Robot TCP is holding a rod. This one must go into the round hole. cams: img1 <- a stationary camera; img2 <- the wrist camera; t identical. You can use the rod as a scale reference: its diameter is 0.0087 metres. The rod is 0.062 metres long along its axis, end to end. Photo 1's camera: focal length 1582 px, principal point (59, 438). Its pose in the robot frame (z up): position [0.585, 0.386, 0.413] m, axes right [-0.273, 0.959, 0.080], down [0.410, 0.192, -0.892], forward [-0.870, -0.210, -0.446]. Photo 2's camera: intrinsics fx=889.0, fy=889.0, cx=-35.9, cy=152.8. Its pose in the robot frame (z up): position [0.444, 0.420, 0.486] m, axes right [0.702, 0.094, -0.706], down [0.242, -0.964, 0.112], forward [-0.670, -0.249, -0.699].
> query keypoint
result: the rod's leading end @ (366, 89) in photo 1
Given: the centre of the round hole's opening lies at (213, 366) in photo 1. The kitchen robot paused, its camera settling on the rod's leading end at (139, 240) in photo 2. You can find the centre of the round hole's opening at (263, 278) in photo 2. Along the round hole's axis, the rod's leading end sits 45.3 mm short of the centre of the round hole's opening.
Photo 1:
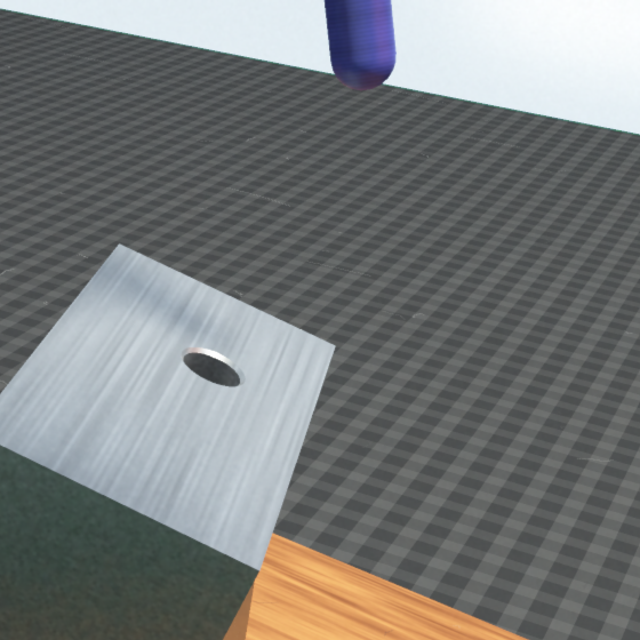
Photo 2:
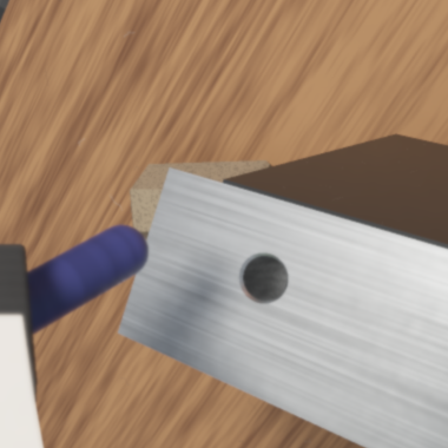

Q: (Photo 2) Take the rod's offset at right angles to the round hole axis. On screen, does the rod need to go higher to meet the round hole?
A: No
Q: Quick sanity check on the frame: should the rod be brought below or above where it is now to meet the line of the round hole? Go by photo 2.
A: Below
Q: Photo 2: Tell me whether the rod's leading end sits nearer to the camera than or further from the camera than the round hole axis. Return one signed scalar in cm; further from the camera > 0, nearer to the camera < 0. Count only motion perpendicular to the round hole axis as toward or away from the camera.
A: +0.3
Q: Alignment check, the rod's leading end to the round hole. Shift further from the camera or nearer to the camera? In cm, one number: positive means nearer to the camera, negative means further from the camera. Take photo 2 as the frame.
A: +0.3
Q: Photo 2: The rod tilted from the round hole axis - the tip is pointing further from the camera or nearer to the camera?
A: Nearer
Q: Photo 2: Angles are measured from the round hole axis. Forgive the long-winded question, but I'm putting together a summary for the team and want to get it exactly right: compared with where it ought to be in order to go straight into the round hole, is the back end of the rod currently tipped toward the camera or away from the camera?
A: Away
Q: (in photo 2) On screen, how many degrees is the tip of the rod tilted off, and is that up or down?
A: 30°, up
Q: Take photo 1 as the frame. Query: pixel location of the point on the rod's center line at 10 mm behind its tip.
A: (358, 14)
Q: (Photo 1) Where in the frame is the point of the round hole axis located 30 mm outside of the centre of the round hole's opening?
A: (298, 188)
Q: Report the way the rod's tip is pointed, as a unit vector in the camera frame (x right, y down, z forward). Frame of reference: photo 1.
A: [0.15, 0.96, 0.25]
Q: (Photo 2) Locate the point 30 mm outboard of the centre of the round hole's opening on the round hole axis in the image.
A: (195, 268)
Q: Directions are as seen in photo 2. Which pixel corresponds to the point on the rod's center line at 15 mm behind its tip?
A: (74, 277)
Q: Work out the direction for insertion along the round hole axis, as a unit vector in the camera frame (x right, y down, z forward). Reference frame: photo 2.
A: [0.65, 0.16, 0.74]
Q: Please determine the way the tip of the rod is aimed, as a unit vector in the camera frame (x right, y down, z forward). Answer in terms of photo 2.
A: [0.79, -0.34, 0.51]
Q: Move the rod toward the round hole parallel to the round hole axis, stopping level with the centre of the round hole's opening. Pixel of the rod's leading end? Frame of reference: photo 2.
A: (251, 260)
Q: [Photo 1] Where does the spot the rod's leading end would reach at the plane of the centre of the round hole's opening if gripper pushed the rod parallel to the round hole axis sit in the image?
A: (232, 365)
